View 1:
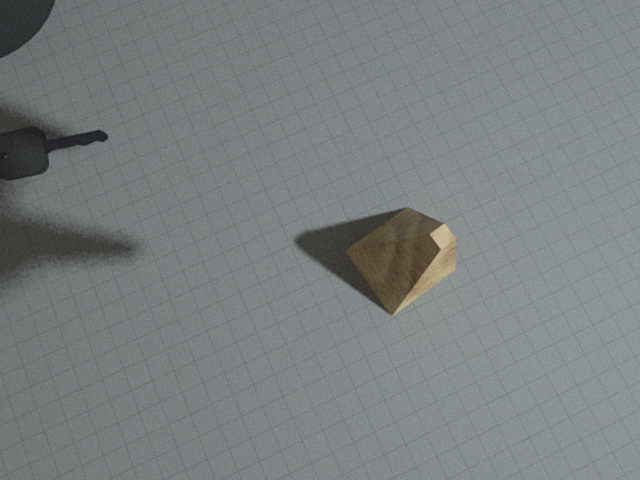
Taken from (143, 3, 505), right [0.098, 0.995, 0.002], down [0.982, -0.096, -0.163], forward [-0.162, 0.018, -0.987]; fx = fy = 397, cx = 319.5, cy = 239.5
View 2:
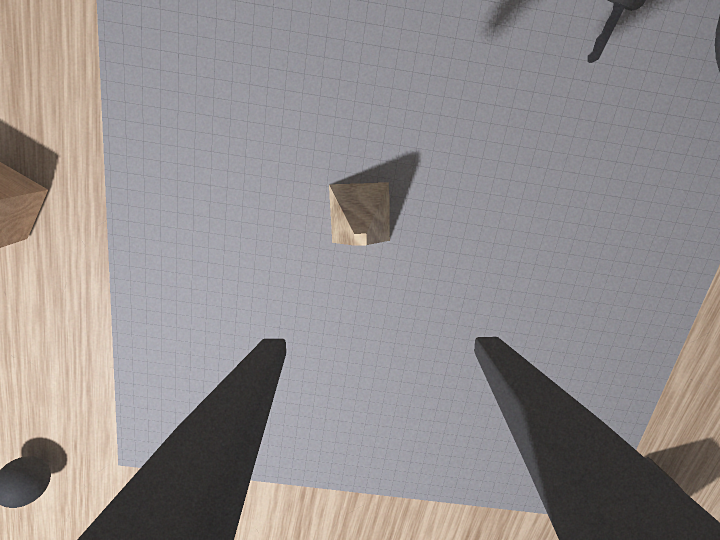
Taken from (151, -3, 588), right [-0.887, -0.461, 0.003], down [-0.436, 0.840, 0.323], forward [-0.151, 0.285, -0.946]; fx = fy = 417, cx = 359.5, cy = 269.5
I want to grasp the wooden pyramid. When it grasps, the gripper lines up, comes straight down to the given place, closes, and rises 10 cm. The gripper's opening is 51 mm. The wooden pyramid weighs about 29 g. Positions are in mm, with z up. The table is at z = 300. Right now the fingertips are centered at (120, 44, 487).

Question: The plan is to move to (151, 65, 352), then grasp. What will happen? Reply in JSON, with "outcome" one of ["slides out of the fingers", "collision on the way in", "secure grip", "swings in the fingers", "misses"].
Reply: {"outcome": "collision on the way in"}

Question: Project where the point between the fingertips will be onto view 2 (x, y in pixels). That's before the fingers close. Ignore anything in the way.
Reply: (304, 237)

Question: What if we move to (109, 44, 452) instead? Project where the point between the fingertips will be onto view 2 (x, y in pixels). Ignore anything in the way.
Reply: (402, 308)

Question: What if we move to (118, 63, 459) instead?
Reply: (354, 349)

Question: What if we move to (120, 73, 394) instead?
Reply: (344, 298)
